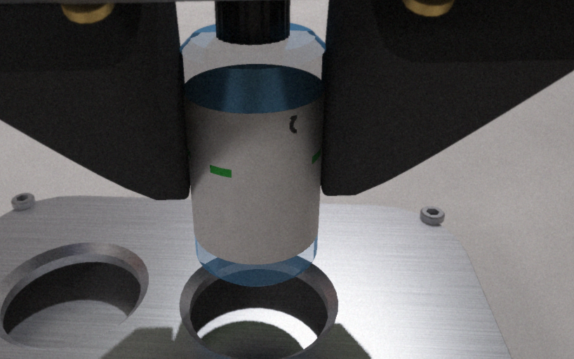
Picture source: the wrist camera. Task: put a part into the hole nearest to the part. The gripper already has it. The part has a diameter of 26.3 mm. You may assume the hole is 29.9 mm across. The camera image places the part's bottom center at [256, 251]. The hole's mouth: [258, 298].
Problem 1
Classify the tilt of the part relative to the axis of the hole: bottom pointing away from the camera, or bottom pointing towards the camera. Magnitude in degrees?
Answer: Towards, 0.3°

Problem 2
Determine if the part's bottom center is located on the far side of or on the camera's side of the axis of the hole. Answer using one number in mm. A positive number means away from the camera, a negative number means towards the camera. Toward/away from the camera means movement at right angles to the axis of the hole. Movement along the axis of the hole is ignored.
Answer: 6.2

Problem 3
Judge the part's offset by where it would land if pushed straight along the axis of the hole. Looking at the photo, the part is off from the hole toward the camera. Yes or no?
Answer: No

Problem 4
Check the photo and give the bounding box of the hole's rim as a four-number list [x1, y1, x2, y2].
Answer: [189, 254, 328, 353]

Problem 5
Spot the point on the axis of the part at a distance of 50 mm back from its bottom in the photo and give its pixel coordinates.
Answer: [252, 23]

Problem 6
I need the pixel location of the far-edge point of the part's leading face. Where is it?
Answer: [256, 222]

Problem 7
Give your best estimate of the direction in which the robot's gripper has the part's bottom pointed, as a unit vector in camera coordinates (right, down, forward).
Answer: [0.02, 0.89, 0.45]

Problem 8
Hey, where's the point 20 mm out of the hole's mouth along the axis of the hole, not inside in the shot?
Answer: [257, 220]

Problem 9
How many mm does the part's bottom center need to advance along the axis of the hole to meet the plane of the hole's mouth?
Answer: 7.5 mm

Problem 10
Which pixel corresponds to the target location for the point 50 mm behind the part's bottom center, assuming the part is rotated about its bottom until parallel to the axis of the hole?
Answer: [252, 23]

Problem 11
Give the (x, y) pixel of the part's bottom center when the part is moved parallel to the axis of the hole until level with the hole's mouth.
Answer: [256, 278]
